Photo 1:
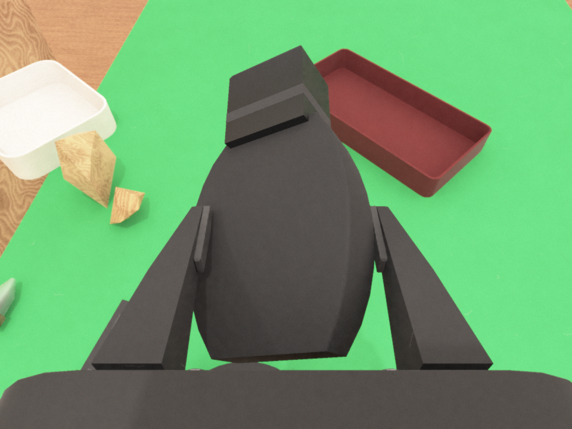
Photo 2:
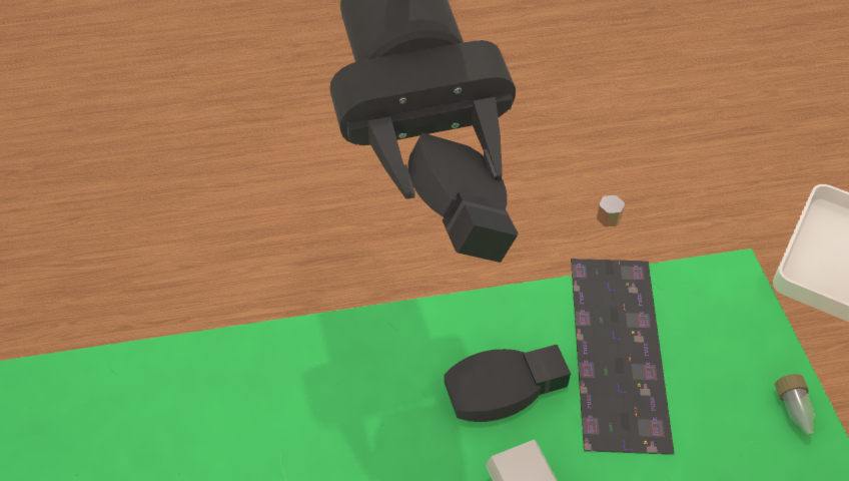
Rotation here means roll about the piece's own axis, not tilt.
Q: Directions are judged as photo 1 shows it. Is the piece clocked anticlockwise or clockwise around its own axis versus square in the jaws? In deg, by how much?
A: anticlockwise, 30°
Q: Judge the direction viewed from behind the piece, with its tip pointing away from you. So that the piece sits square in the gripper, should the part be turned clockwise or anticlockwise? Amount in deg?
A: clockwise, 30°
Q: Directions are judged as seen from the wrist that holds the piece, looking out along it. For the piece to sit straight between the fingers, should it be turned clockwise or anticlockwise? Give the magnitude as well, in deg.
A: clockwise, 30°
